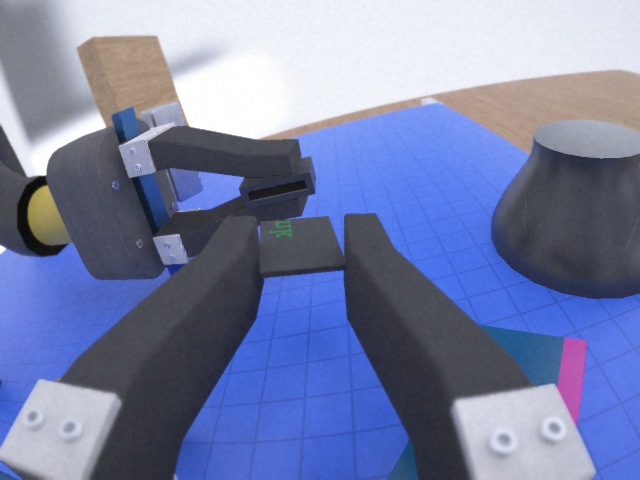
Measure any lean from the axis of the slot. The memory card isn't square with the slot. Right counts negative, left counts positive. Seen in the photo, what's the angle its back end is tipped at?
-7°
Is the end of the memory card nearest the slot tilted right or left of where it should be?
left
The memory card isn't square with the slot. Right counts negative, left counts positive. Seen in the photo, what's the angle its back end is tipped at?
-7°
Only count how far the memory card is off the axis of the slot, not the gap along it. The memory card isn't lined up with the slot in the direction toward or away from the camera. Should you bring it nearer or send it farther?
Farther
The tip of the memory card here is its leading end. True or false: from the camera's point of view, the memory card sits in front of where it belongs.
True
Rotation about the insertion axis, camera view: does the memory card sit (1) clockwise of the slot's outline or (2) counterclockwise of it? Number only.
1
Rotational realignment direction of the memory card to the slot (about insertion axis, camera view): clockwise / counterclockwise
counterclockwise
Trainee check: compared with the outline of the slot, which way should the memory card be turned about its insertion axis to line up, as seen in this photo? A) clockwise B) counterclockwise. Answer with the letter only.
B
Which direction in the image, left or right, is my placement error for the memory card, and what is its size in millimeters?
Right, 9 mm
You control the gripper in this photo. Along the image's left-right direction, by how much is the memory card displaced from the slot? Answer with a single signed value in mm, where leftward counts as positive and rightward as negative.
-9 mm
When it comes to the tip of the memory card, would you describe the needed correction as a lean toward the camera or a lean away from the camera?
Toward
